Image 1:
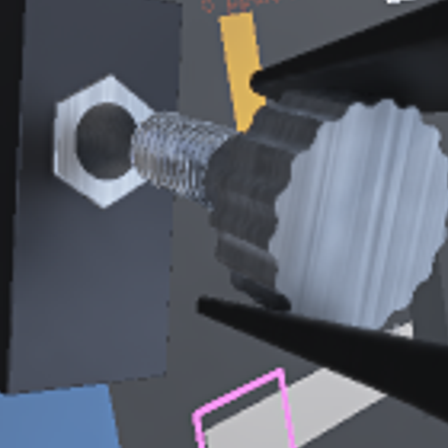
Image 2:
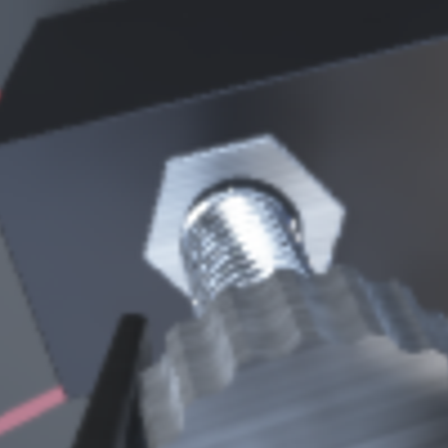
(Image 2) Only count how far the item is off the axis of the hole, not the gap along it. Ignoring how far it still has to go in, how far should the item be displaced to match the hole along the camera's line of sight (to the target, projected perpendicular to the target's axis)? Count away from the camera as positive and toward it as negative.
+5 mm
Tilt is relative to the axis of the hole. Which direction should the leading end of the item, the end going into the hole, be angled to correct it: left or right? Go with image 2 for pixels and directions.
right
